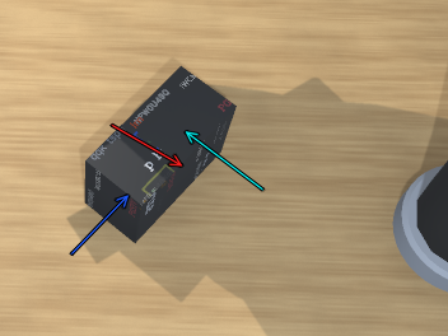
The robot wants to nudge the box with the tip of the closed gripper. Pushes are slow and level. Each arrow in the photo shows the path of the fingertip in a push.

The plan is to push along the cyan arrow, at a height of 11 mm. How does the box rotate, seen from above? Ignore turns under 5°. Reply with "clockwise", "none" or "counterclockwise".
counterclockwise
